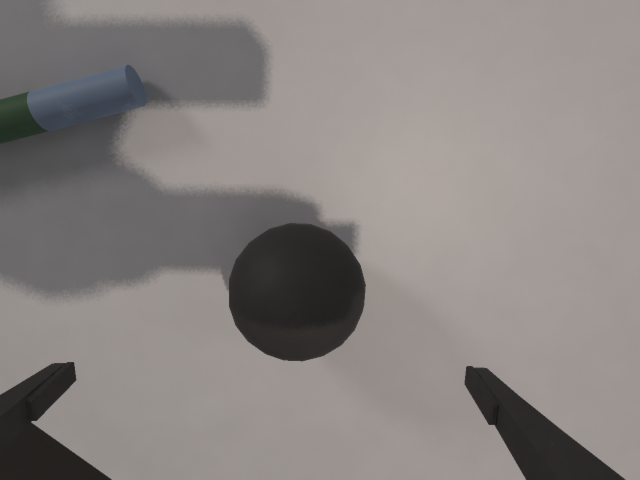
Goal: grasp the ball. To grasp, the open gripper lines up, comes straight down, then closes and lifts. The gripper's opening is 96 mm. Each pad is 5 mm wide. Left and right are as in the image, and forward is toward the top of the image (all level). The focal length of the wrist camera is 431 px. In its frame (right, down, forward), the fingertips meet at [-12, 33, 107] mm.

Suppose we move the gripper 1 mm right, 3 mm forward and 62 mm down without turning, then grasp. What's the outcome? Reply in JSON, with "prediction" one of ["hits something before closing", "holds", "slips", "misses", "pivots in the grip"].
{"prediction": "holds"}

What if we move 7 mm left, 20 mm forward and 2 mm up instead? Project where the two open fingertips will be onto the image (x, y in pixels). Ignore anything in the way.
[28, 296] and [444, 302]

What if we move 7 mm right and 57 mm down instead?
[177, 290] and [432, 293]

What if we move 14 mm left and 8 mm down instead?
[38, 354] and [401, 358]
